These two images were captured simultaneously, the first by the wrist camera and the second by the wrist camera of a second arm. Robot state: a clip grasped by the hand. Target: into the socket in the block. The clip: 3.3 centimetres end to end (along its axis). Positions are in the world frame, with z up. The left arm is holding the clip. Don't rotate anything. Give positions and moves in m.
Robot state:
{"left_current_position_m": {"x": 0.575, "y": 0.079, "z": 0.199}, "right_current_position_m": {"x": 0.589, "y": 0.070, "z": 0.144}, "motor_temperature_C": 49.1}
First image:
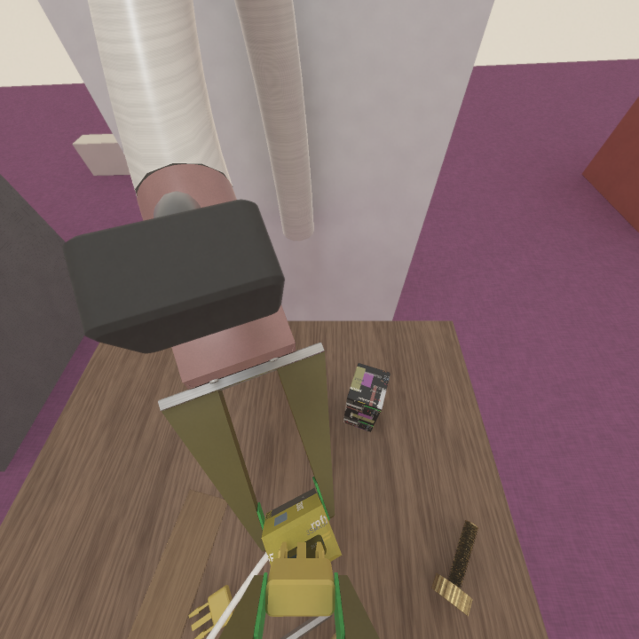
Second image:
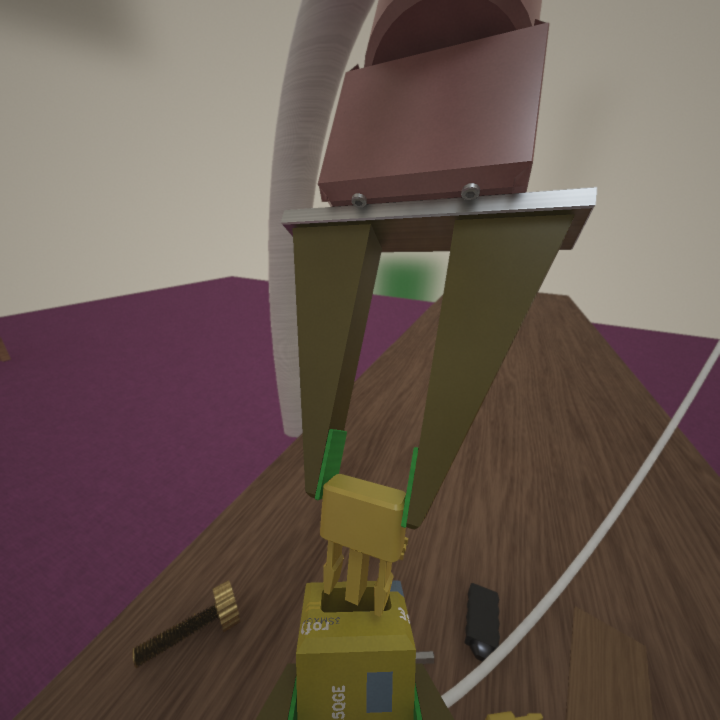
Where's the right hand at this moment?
{"x": 0.589, "y": 0.070, "z": 0.144}
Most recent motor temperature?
49.1 C
